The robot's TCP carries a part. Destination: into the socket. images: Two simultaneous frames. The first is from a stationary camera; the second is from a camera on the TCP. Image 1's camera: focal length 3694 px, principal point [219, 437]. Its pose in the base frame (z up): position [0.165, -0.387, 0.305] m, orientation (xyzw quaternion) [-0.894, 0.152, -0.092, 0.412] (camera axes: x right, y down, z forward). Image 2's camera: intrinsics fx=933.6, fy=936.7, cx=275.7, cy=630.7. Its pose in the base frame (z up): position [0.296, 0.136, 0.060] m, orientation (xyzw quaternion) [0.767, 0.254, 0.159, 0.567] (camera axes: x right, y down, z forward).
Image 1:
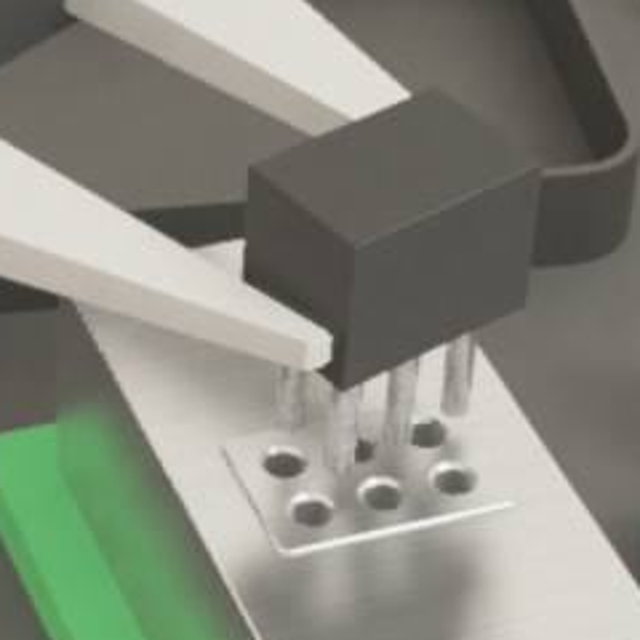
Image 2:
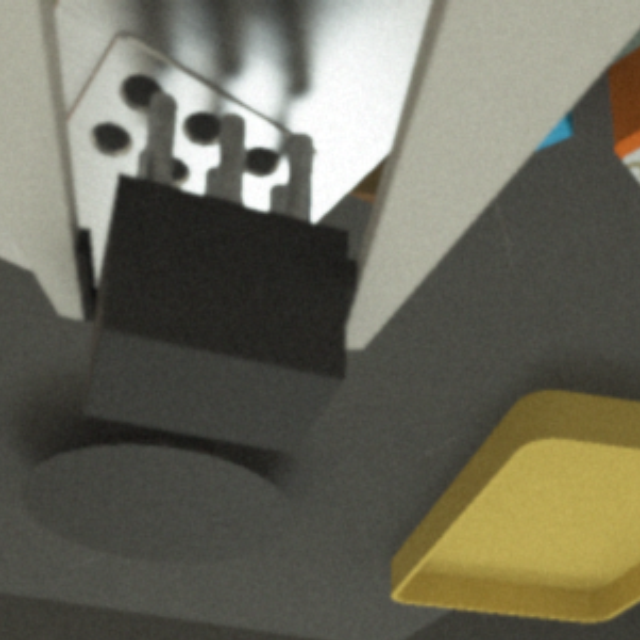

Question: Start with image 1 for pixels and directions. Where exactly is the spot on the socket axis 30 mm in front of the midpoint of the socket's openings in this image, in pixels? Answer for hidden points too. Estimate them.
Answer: [381, 321]
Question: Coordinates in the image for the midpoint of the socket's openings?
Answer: [368, 470]
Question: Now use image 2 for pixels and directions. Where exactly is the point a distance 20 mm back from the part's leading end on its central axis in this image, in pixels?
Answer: [219, 244]
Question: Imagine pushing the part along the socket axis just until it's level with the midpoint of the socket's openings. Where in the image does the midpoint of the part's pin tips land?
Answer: [226, 132]
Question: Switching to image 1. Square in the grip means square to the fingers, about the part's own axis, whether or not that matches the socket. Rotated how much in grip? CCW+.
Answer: -11°
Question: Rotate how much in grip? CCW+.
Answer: +11°
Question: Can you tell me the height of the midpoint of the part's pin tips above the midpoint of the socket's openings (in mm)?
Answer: 3.8
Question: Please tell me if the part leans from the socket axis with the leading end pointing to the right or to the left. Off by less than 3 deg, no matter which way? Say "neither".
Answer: neither
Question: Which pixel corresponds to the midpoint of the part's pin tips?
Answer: [372, 416]
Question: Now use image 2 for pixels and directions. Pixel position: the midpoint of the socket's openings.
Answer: [186, 151]
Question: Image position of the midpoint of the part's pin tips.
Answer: [225, 149]
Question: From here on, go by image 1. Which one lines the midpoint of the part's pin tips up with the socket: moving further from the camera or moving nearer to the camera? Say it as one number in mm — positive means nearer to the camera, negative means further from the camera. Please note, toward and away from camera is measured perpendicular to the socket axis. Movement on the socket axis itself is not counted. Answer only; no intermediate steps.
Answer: +8.8
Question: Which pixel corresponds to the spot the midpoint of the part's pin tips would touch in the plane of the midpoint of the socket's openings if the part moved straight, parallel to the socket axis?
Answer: [371, 434]
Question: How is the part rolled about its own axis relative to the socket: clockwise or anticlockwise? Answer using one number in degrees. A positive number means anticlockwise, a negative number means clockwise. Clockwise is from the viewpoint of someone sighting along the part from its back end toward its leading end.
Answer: +18
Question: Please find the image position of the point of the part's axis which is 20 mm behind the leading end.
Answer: [382, 317]
